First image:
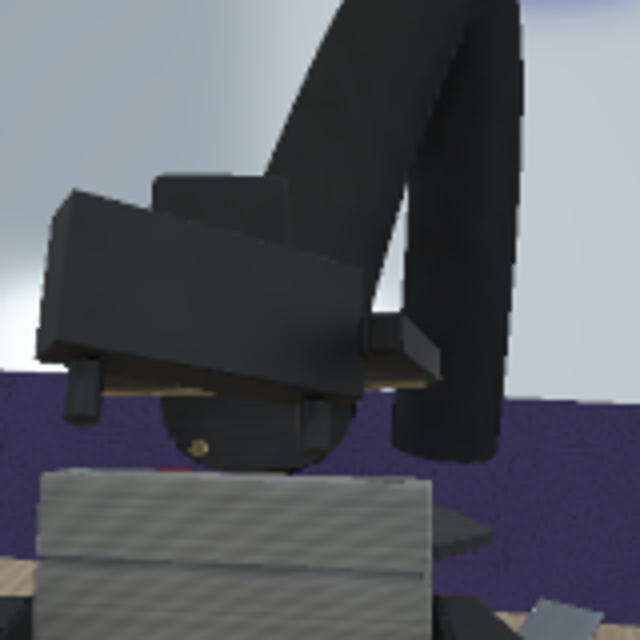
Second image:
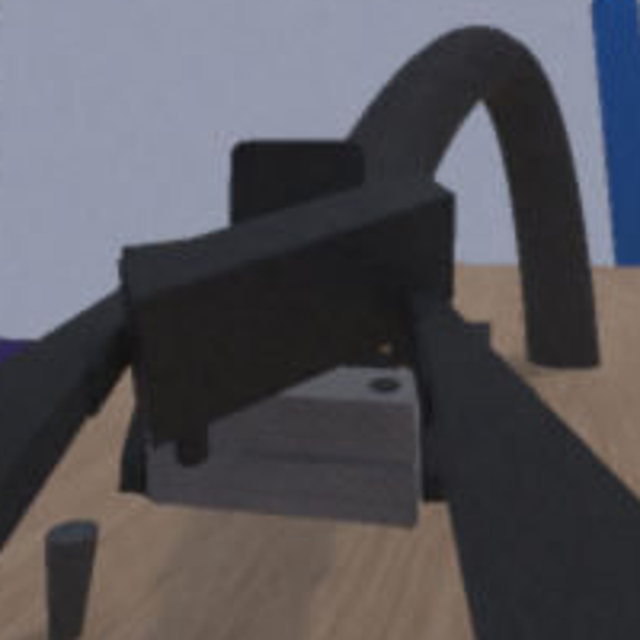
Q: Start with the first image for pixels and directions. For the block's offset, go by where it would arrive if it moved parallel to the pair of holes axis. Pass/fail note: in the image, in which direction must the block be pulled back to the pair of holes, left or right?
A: Right
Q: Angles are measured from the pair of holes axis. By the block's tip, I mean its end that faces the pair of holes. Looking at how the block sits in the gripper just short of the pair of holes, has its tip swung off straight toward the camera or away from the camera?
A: Its tip has swung 15° toward the camera.
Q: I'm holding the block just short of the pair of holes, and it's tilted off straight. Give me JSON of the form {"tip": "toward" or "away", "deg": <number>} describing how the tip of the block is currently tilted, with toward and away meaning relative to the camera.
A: {"tip": "toward", "deg": 15}
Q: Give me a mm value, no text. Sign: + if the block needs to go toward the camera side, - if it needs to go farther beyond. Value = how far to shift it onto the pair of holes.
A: 17.3
